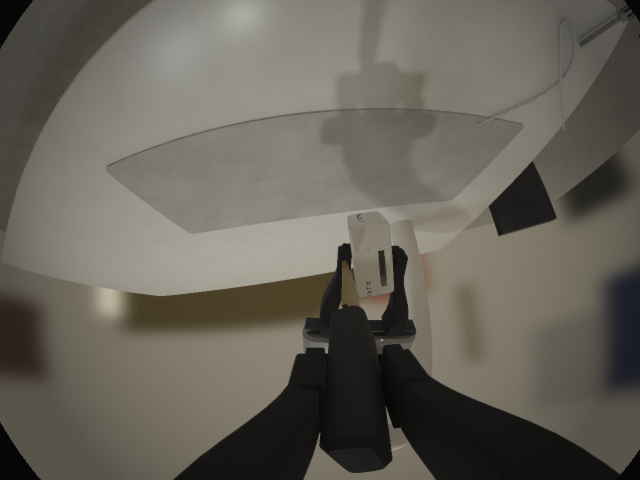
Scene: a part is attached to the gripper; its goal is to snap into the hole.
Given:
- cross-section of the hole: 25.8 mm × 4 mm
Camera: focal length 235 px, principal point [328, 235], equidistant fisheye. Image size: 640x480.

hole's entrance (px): [382, 269]
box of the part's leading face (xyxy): [345, 262, 354, 283]
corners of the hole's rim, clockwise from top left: [378, 251], [384, 250], [386, 286], [381, 287]
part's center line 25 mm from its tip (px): [351, 293]
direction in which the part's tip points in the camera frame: [0.06, -0.26, 0.96]
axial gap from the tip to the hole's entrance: 7.0 mm
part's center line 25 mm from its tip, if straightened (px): [351, 293]
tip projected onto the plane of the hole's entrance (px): [349, 268]

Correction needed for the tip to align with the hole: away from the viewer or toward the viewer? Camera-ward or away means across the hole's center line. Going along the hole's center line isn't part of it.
away

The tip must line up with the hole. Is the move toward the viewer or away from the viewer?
away

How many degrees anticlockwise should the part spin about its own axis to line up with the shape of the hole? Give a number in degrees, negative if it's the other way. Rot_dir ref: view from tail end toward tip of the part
-11

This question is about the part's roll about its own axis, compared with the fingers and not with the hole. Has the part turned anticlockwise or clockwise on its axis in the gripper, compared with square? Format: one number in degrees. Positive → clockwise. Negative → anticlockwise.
-20
